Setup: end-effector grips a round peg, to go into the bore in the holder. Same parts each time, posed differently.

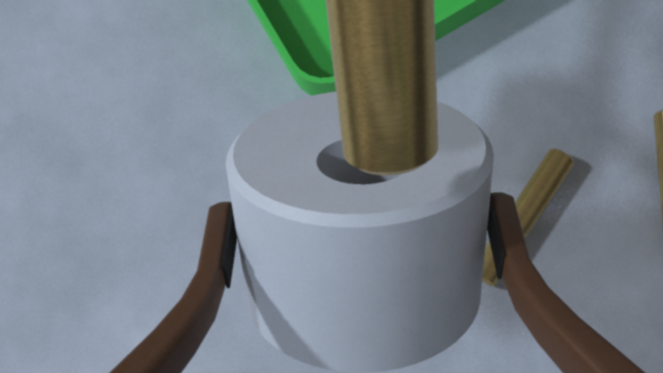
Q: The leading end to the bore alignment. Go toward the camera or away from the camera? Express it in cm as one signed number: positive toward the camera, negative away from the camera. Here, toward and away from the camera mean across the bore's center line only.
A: -1.82

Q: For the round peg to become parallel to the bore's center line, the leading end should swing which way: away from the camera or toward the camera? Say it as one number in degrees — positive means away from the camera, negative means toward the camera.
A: 1.5
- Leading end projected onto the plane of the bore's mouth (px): (391, 220)
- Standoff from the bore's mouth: 1.10 cm

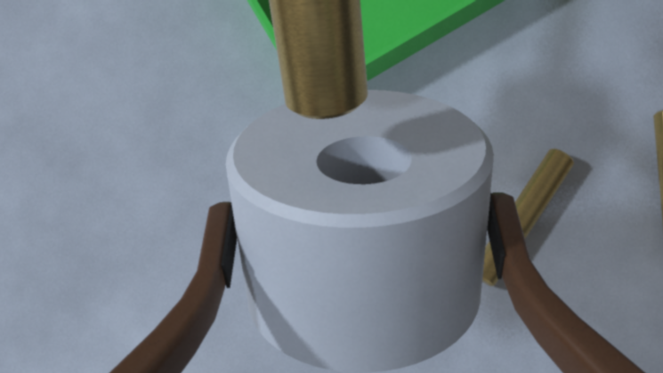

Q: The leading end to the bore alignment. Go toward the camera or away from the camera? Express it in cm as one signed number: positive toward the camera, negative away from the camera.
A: -0.03

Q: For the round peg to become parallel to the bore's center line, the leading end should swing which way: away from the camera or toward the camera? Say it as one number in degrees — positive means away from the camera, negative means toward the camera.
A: -0.4
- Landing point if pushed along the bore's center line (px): (330, 161)
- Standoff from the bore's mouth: 1.08 cm
